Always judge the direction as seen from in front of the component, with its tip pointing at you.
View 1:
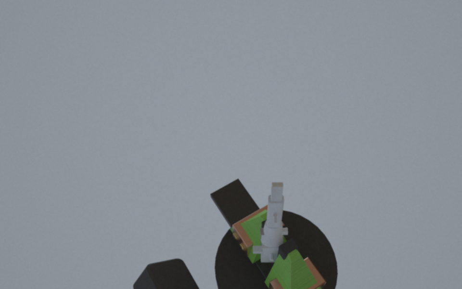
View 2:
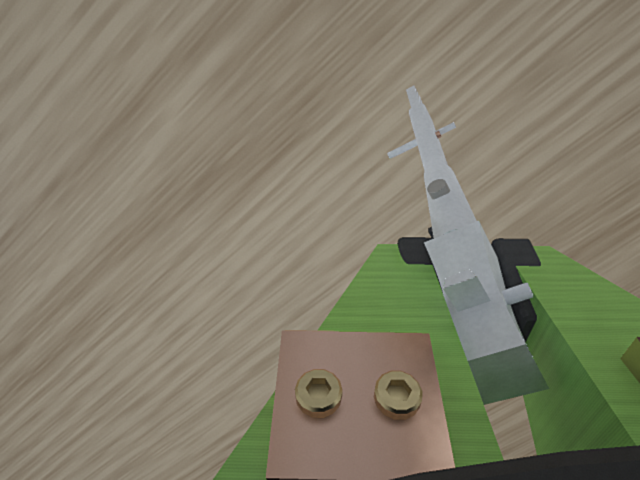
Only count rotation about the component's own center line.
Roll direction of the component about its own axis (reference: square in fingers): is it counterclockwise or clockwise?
Clockwise
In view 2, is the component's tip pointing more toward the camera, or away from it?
Away
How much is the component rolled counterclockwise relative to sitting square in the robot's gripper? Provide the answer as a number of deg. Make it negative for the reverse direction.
-32
